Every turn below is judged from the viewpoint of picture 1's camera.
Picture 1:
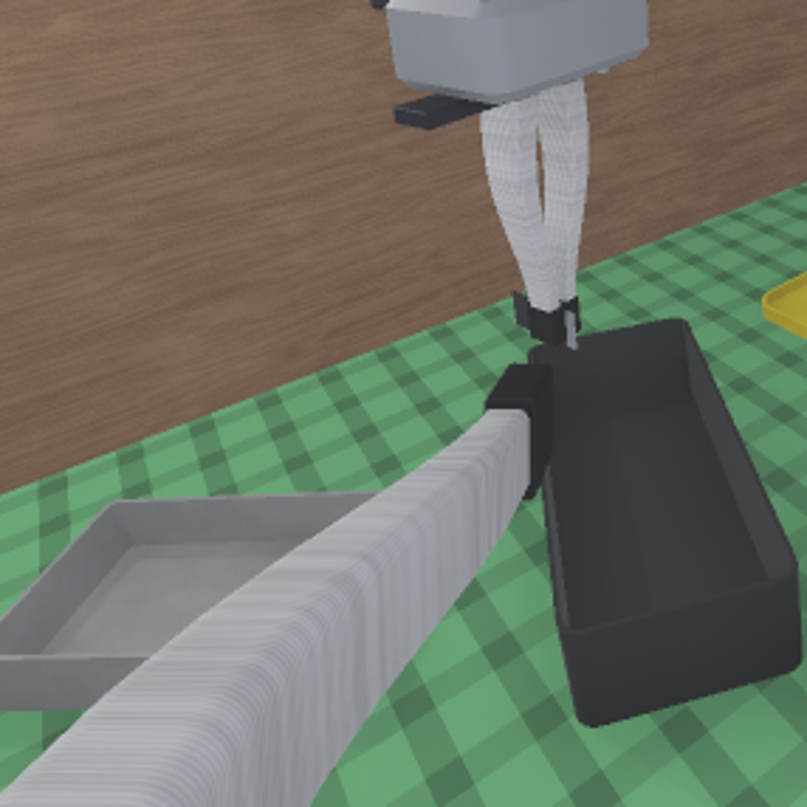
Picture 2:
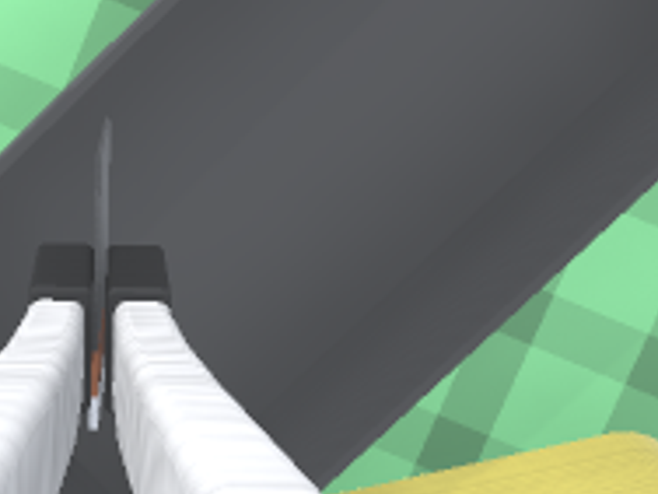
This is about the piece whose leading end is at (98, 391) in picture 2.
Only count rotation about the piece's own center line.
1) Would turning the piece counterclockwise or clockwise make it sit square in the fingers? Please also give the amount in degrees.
Clockwise, 3 degrees
